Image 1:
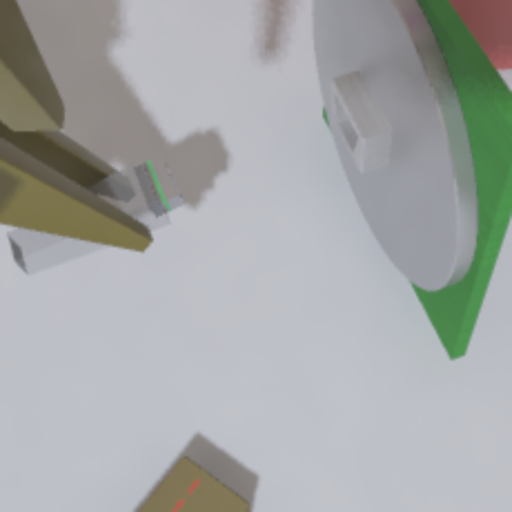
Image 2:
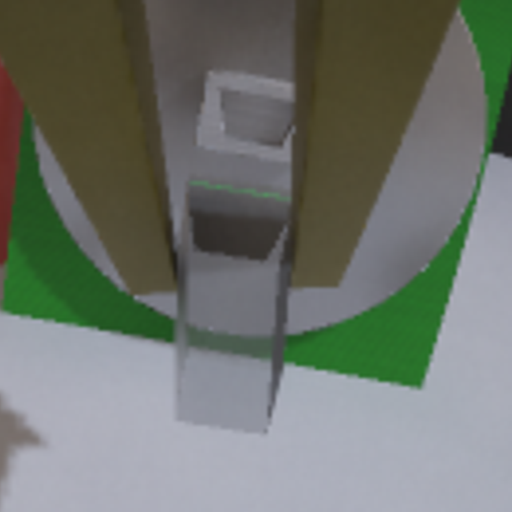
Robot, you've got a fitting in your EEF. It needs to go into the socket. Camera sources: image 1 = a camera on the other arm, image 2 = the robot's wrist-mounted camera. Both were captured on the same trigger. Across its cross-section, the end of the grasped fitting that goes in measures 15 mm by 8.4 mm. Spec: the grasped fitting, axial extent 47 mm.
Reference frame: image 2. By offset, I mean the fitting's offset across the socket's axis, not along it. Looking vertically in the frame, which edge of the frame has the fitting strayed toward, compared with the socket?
The bottom edge

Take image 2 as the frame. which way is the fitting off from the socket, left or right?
left

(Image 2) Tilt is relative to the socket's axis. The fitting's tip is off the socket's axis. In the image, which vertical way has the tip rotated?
Up
